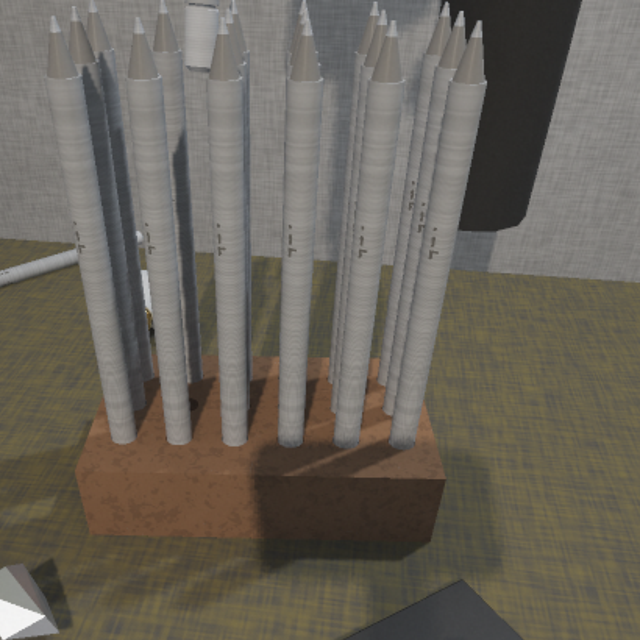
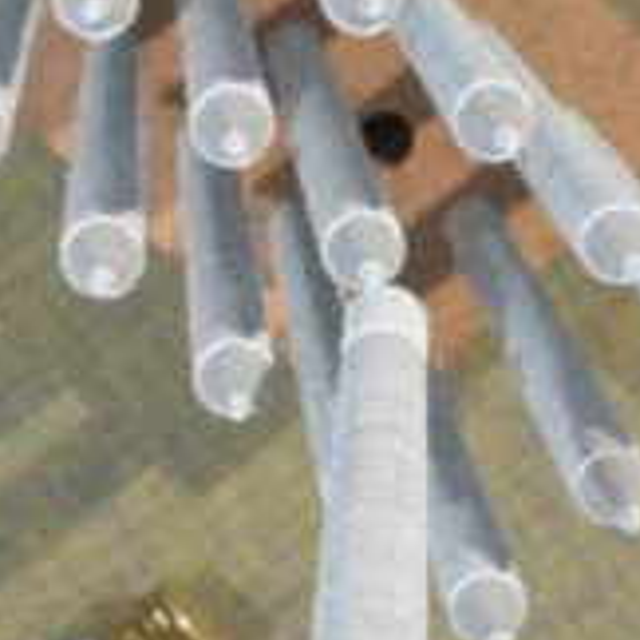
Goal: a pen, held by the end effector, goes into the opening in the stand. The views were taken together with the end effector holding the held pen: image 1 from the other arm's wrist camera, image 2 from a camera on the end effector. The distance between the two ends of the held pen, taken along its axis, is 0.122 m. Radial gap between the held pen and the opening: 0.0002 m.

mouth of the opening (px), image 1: (185, 404)
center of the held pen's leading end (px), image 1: (201, 71)
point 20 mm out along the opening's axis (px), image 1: (180, 348)
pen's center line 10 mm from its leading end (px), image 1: (201, 16)
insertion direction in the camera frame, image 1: [-0.01, 0.76, 0.65]
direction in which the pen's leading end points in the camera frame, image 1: [-0.08, 0.82, 0.57]
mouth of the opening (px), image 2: (384, 140)
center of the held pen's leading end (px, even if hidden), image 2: (385, 321)
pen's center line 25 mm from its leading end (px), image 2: (380, 425)
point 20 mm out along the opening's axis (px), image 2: (402, 178)
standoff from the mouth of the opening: 88.7 mm
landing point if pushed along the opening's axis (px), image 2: (312, 110)
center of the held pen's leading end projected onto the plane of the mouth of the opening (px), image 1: (217, 398)
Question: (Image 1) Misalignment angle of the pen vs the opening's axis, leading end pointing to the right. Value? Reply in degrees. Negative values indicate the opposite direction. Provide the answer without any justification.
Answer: -4.5
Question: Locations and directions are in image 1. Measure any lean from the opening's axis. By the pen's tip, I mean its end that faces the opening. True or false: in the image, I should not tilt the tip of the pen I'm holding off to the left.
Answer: True
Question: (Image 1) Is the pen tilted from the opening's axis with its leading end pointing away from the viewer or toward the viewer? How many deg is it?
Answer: 5.5 degrees toward
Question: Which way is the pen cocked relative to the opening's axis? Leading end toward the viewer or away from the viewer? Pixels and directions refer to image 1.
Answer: toward
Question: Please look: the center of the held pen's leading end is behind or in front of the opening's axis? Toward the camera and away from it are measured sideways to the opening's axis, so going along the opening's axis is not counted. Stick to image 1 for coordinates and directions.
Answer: behind
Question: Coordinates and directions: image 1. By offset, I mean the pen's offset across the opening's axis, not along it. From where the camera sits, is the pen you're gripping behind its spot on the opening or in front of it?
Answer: Behind
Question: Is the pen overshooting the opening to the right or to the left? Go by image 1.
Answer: right
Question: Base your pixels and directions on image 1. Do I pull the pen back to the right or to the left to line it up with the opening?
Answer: left
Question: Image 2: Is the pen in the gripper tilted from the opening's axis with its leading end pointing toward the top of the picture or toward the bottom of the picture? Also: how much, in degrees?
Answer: 1.7 degrees up
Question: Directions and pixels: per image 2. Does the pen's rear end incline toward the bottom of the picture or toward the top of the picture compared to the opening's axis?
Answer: down
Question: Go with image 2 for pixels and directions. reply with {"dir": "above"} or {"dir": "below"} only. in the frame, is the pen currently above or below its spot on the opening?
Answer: {"dir": "above"}
